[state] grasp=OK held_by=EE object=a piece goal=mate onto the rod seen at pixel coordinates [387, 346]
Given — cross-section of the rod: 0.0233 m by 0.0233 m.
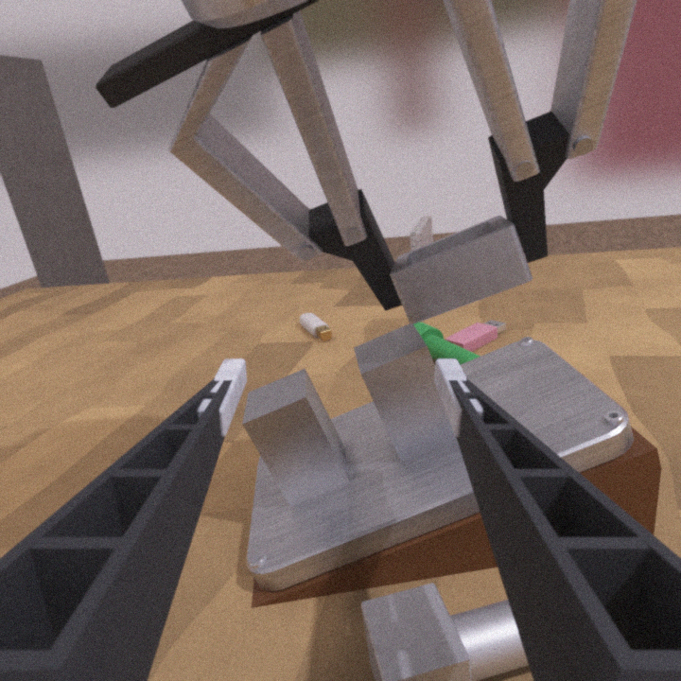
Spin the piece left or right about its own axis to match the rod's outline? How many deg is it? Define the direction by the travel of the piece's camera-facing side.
12° right

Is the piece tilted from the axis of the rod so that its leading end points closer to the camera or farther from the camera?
closer

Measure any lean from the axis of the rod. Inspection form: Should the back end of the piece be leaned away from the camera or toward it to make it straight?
The back end should be leaned 9° toward the camera.
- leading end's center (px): [466, 290]
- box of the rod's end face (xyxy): [353, 322, 427, 374]
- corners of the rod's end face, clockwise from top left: [353, 347], [412, 322], [427, 345], [360, 374]
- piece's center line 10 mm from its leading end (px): [455, 262]
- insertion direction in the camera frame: [0.39, 0.85, 0.36]
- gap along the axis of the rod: 9 mm
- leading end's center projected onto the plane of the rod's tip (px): [474, 313]
